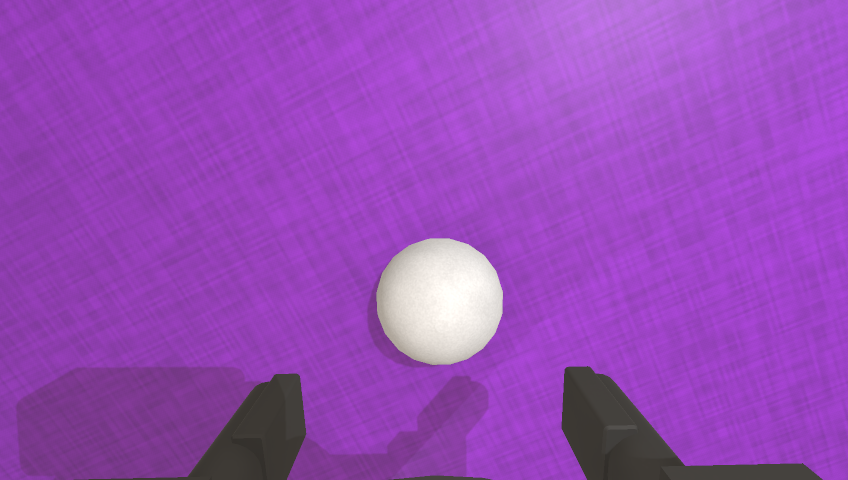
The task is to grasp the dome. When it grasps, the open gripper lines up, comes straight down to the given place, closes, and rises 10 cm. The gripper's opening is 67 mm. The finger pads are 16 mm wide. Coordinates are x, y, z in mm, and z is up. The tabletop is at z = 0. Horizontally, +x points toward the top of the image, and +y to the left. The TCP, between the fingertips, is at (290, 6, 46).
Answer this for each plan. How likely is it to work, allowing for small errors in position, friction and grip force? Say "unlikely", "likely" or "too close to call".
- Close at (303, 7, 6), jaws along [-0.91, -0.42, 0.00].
likely
